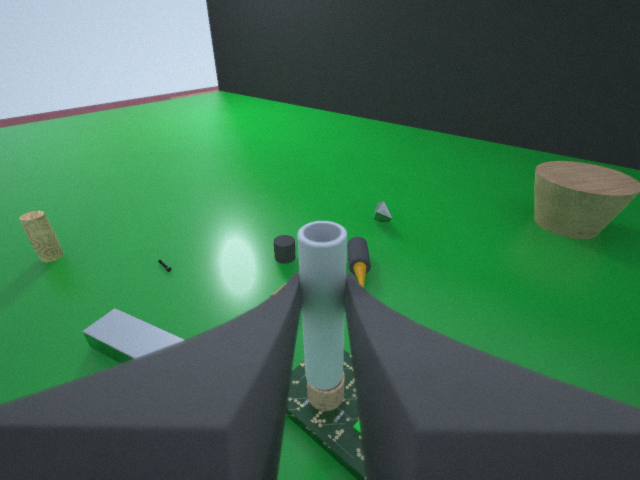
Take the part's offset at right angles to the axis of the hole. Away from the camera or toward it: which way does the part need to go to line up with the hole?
away
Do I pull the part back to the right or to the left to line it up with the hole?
right
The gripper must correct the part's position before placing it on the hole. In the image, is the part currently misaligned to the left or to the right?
To the left
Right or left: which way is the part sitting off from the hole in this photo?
left
